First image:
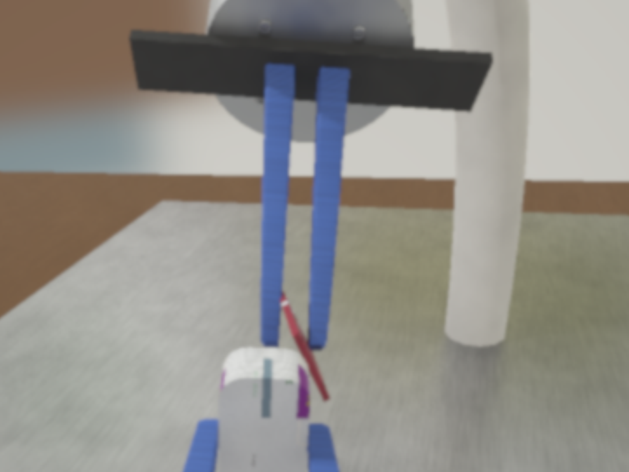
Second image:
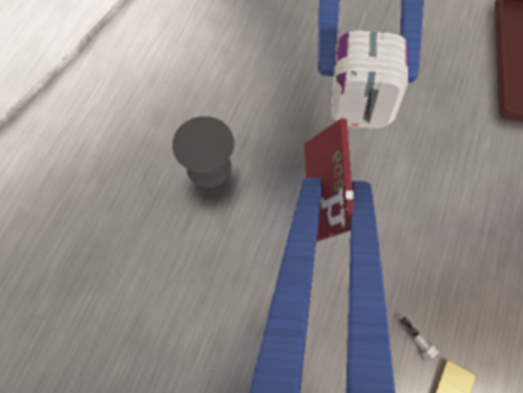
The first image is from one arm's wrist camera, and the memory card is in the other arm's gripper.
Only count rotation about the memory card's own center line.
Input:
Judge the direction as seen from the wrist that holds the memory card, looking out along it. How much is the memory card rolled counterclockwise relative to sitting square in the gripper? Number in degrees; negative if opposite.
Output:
-29
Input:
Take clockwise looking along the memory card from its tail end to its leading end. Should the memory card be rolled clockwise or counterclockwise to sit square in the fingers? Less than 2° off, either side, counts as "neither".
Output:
Counterclockwise
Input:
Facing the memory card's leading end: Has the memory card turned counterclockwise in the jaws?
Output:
Yes
